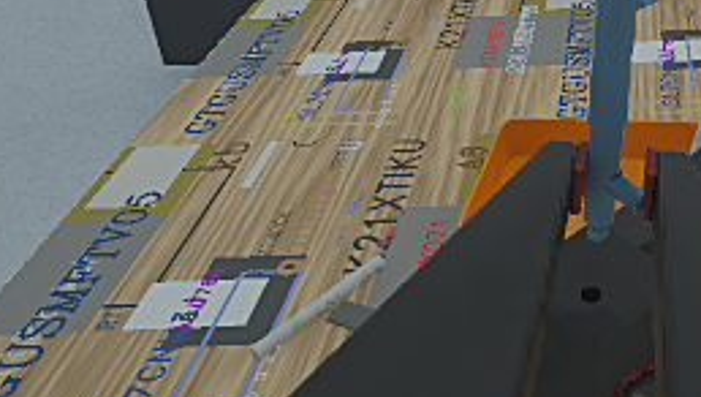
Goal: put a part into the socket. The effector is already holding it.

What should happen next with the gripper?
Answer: It's lined up and straight, so guide it straight in.

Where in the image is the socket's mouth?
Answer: [591, 294]

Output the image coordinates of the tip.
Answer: [597, 234]

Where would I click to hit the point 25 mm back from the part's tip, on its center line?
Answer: [605, 140]

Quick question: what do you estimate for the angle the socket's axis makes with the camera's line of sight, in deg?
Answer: 42

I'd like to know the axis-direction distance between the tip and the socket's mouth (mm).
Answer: 17.8

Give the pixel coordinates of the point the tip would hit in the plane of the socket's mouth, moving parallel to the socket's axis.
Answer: [591, 294]

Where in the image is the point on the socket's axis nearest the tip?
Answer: [596, 234]

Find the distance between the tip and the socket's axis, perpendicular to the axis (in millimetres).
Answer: 0.2
